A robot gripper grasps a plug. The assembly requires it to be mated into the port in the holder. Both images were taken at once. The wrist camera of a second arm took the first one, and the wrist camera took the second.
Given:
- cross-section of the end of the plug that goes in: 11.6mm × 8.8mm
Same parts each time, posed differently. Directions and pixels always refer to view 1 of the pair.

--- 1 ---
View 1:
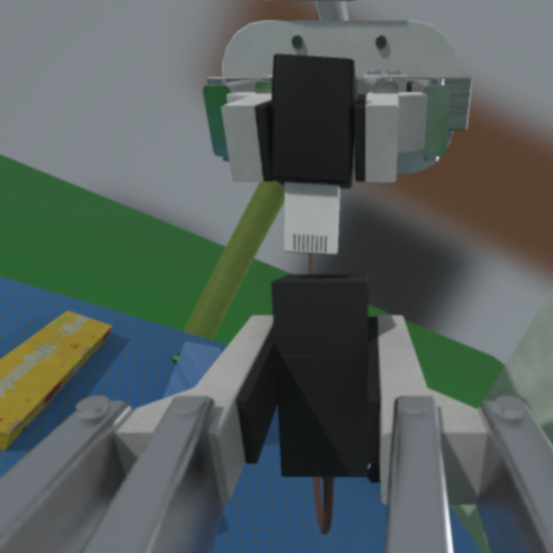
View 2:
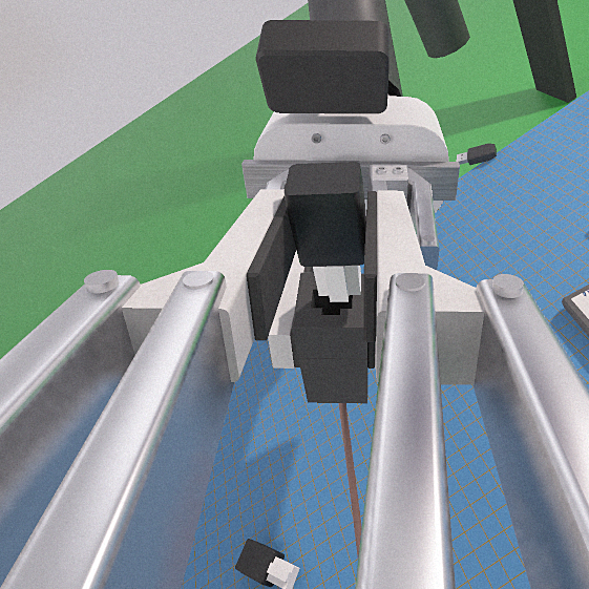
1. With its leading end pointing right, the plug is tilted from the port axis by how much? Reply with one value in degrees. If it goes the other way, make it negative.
-3

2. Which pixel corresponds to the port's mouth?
(323, 277)

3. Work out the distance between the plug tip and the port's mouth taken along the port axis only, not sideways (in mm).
5.6

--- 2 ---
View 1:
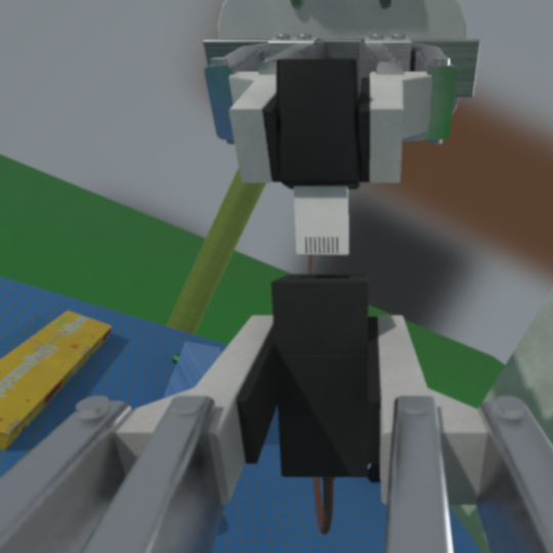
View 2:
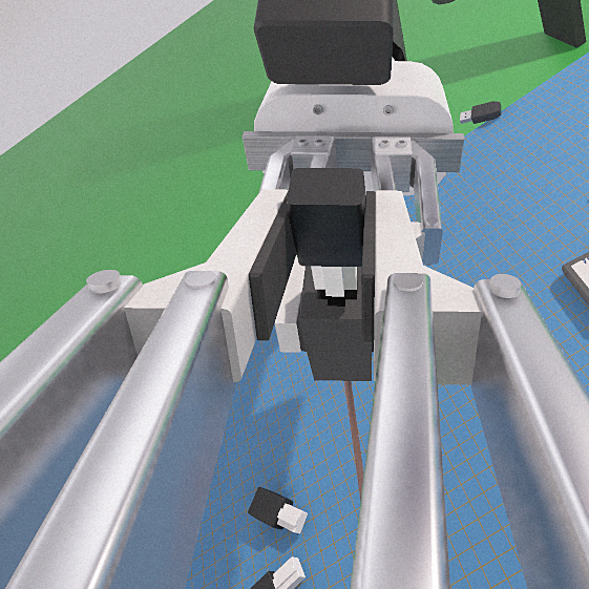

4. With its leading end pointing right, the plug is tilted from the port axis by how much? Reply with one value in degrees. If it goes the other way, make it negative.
0

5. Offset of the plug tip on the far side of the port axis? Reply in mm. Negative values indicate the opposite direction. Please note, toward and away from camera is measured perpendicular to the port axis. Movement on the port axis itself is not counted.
0.0

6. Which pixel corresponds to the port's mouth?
(323, 277)

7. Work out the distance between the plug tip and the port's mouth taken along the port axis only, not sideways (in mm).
5.1

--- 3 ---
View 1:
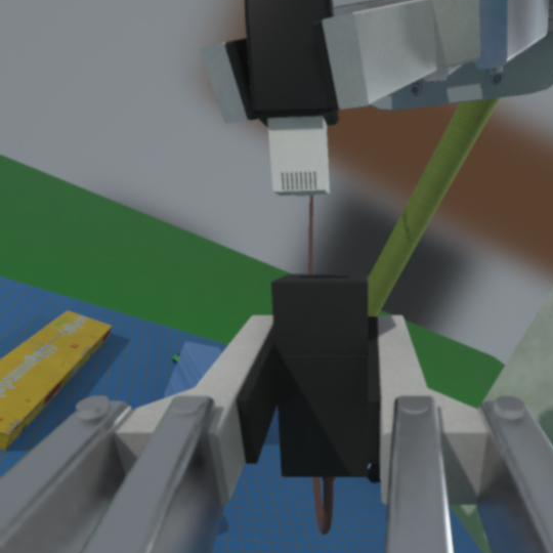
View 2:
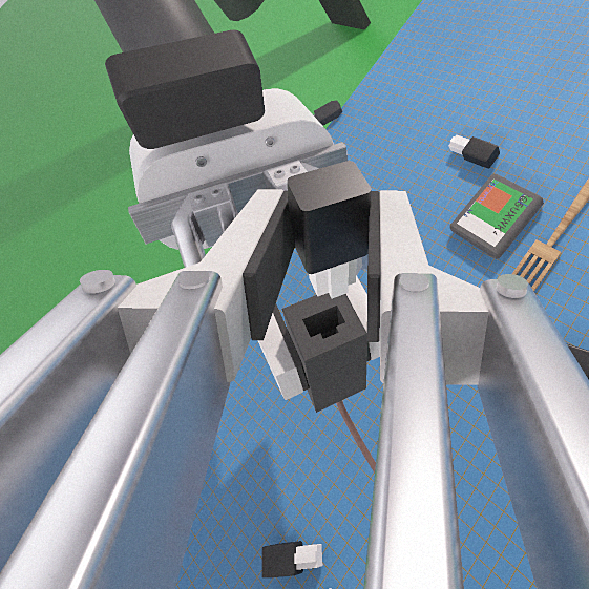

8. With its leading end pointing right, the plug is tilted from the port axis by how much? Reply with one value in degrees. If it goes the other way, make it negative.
+2

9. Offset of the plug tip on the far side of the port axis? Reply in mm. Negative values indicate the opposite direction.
-0.6

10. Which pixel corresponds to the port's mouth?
(323, 277)

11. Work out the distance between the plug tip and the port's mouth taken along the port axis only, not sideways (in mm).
18.6

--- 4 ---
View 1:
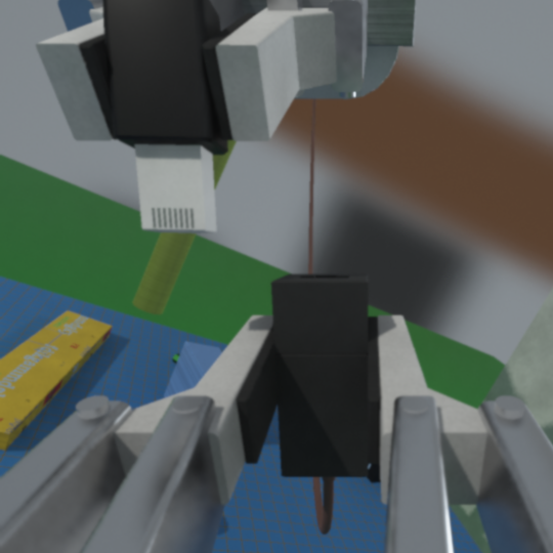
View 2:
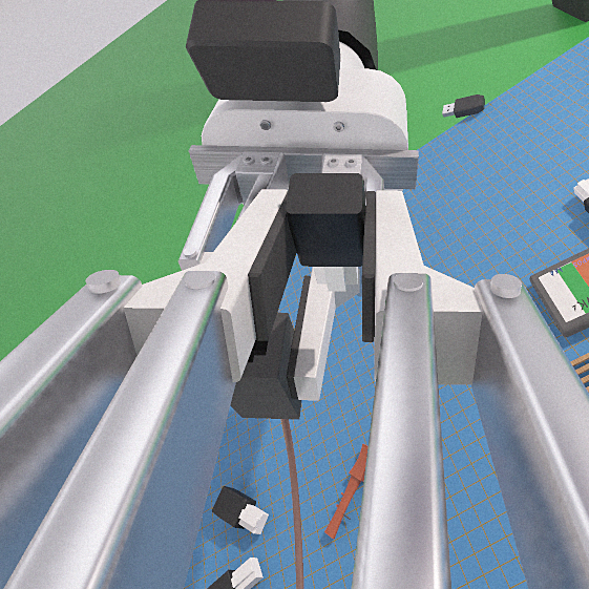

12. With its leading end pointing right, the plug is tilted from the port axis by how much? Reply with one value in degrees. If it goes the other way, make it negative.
-1

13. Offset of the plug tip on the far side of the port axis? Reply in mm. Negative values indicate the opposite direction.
-11.5

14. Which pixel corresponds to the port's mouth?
(323, 277)

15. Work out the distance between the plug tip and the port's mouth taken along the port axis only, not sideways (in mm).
10.0

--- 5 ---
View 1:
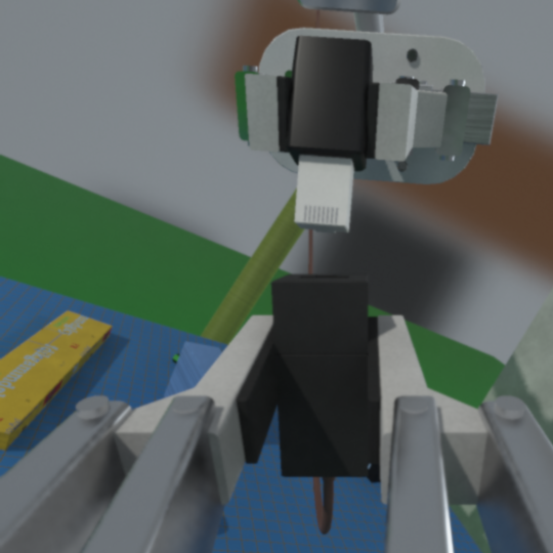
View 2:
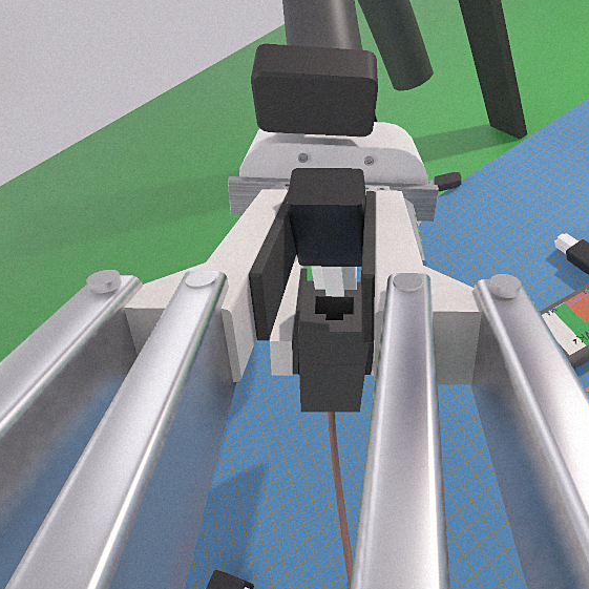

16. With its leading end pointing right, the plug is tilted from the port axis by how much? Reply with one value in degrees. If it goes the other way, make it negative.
-6

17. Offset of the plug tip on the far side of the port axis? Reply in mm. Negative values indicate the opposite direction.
0.0

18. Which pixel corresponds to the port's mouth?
(323, 277)

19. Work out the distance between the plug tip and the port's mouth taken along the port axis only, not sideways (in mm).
11.2
